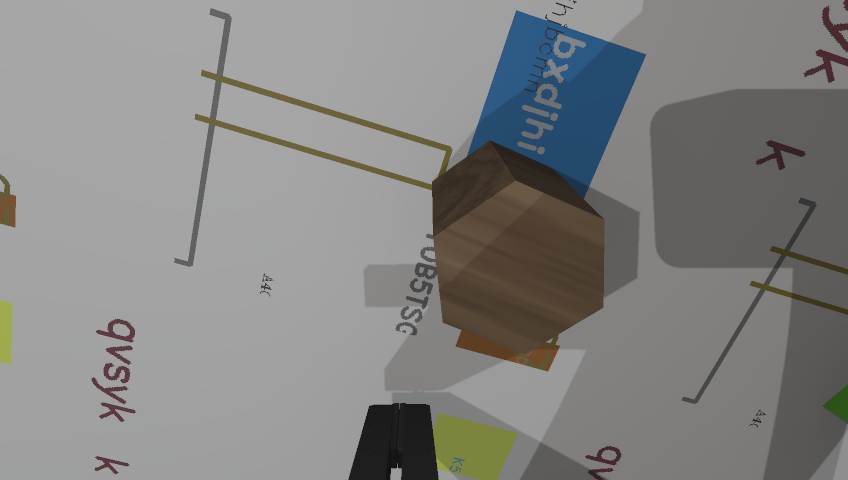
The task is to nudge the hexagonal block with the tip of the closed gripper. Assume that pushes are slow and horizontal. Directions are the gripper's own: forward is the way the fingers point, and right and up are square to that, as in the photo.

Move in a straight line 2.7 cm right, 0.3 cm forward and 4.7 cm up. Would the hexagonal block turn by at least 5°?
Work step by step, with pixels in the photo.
The push goes from (400, 412) to (498, 263).
In the photo, it goes mostly up.
The center of mass is at (505, 235). Projected to the push's height, it's at (499, 220).
The push's line passes right of the center of mass.
Pushing up, right of the center of mass, turns it counterclockwise.
Answer: Yes

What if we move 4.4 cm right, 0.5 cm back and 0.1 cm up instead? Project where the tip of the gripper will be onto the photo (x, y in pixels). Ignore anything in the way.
(555, 420)

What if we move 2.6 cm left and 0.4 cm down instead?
(312, 424)
